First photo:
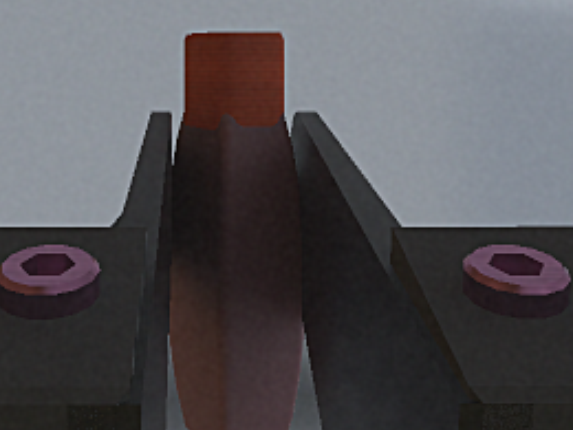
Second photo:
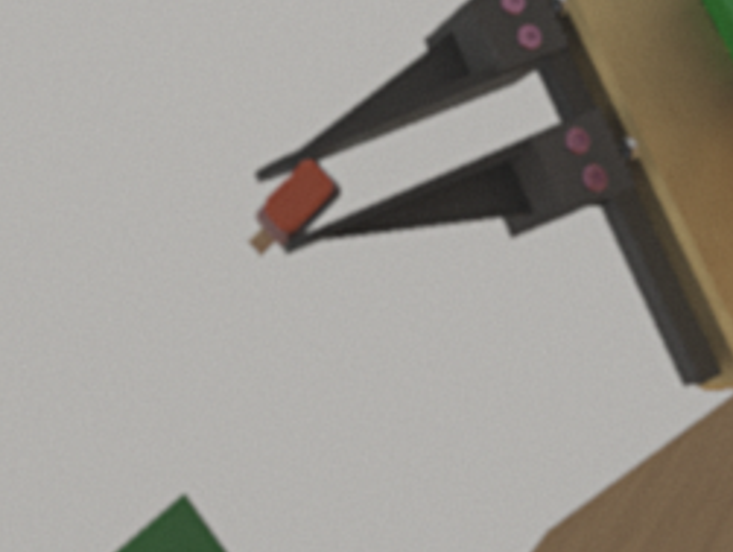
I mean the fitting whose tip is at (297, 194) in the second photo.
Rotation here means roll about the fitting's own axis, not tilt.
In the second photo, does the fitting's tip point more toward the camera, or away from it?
Toward
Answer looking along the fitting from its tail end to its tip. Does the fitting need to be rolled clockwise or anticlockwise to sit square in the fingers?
Anticlockwise
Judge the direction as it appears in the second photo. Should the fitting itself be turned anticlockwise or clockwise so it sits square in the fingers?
Clockwise
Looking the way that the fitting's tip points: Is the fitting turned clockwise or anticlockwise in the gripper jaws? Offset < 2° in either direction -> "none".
Clockwise
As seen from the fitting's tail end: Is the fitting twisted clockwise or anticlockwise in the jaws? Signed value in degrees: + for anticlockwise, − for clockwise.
-21
